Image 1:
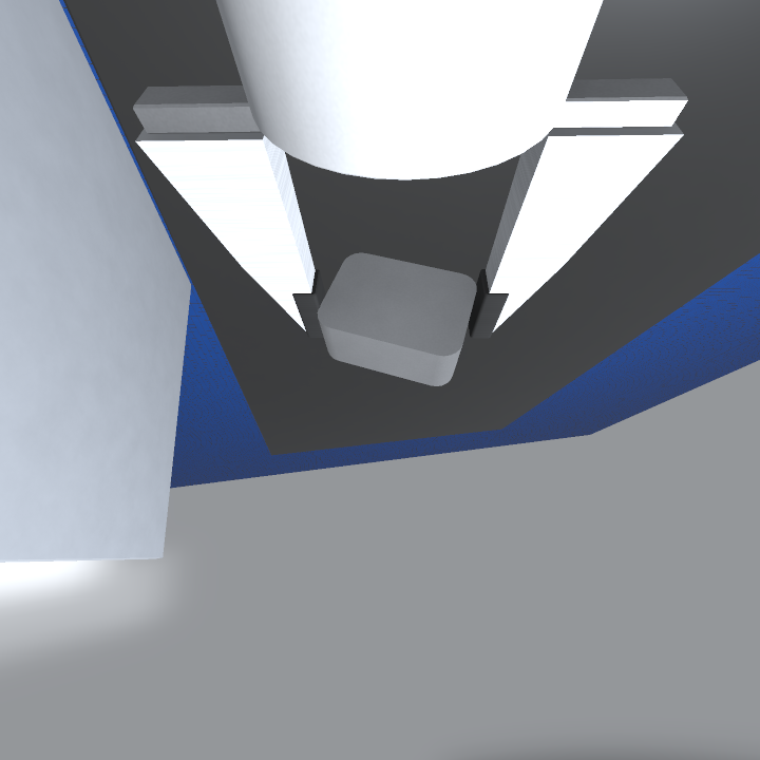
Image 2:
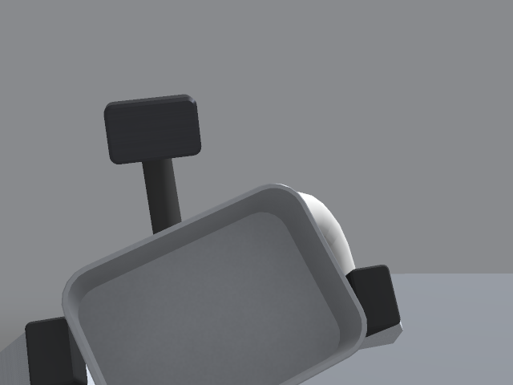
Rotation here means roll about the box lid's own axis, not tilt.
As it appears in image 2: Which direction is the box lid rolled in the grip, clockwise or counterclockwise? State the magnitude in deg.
counterclockwise, 17 degrees
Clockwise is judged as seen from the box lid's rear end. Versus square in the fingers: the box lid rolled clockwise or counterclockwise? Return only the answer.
clockwise
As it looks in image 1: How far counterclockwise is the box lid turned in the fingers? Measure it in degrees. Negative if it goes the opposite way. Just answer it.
-17
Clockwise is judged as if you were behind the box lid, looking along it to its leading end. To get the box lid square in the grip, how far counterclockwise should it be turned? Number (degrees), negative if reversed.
17
